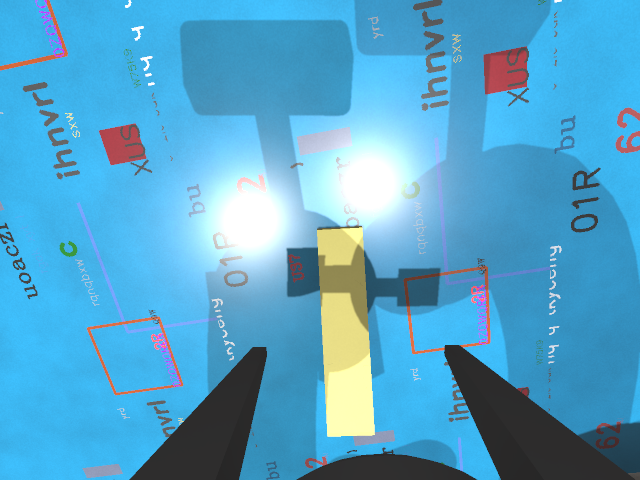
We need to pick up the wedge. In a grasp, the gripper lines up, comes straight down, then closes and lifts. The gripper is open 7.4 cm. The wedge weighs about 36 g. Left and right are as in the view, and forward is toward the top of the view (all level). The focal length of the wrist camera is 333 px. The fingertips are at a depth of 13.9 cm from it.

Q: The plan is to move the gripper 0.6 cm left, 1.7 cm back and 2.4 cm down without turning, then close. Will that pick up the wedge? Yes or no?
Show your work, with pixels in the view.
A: Open fingertips: (265, 352) and (413, 350)
Their height above the table: 1.6 cm
Way in: clear.
The fingers overlap it by 1.0 cm from their tips.
Width at the pads: 2.2 cm
Once gripped, the pads press on it head-on.
Weight: about 36 g
Center of mass: (345, 345), 0.2 cm horizontally from the middle of where it's gripped
The pads can hold that.
Answer: Yes

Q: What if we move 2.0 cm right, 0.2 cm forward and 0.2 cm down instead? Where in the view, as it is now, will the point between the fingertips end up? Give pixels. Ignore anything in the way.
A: (401, 343)

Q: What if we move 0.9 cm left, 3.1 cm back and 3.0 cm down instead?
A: (332, 366)
